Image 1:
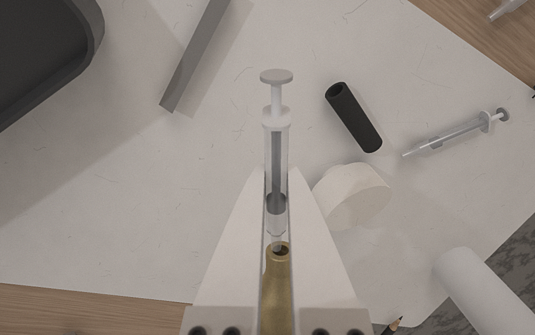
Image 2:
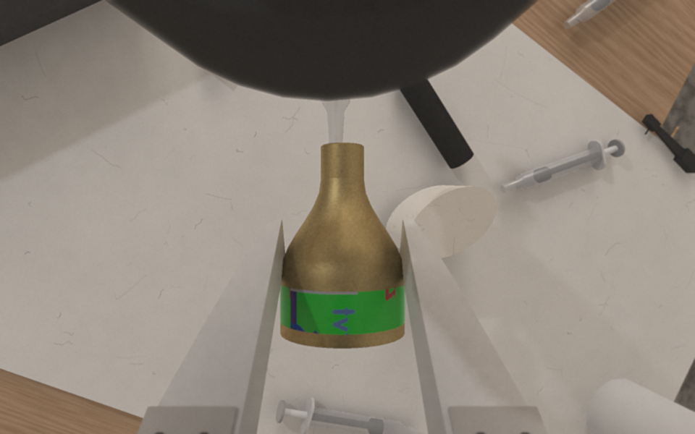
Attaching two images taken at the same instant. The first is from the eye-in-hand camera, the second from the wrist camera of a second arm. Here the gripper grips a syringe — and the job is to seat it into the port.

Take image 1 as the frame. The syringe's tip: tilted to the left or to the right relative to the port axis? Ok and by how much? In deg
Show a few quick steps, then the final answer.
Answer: Tip at [276, 248]
50 mm back along its center line: [276, 159]
If it were straight, that would be at [276, 152]
The difference has a component of 0.1 px to the left
At about 2.52 px/mm, that's 0.1 / 2.52 = 0.0 mm
Its tail end leans asin(0.0 / 50) = 0° that way
So: 0 deg
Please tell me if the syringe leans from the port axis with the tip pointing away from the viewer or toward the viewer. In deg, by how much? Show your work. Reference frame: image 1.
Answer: If it were straight, the syringe would be seen about 49° from end-on
It's seen about 42° from end-on
Its tail end leans 49 - 42 = 7° toward the viewer, so its tip points away from the viewer
So: away, 7 deg
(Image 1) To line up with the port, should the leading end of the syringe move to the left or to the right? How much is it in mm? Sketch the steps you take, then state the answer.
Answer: Tip at [276, 248], port at [280, 250]
Gap along the axis ≈ 1.0 mm
Pushed straight in, it lands at [276, 249]
Its miss has a component of 4.6 px to the left
Scale that way ≈ 2.11 px/mm
Offset = 4.6 / 2.11 = 2.2 mm
So: right, 2.2 mm
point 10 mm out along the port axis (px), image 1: [280, 233]
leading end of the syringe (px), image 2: [335, 143]
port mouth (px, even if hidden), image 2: [342, 145]
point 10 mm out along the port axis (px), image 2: [342, 115]
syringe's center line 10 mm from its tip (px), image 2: [335, 112]
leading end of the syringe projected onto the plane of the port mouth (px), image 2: [335, 146]
